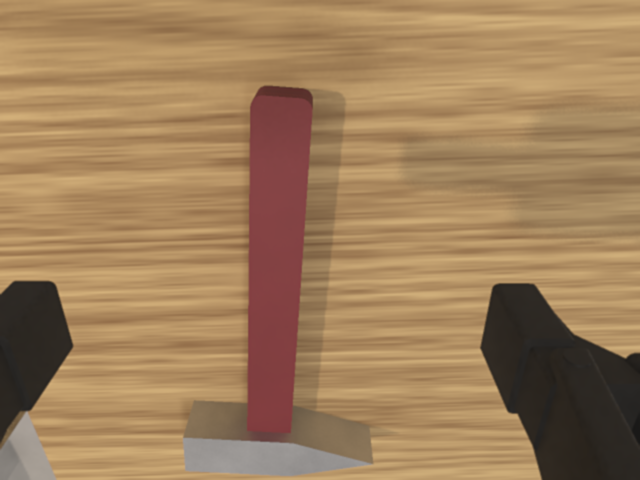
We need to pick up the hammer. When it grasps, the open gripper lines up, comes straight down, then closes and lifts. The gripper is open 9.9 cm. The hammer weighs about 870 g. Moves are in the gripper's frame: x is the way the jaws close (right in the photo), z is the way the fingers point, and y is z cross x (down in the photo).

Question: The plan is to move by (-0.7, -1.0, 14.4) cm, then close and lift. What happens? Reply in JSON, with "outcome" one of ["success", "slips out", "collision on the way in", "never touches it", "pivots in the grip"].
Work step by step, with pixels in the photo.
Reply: Open fingertips: (180, 118) and (385, 119)
Their height above the table: 1.4 cm
Way in: clear.
The fingers overlap it by 1.0 cm from their tips.
Width at the pads: 2.9 cm
Once gripped, the pads press on it head-on.
Weight: about 870 g
Center of mass: (264, 425), 20.7 cm horizontally from the middle of where it's gripped
That's more twist than the pads can resist.
Answer: {"outcome": "pivots in the grip"}

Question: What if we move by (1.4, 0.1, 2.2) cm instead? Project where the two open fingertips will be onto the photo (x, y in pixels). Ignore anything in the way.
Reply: (154, 272) and (511, 274)
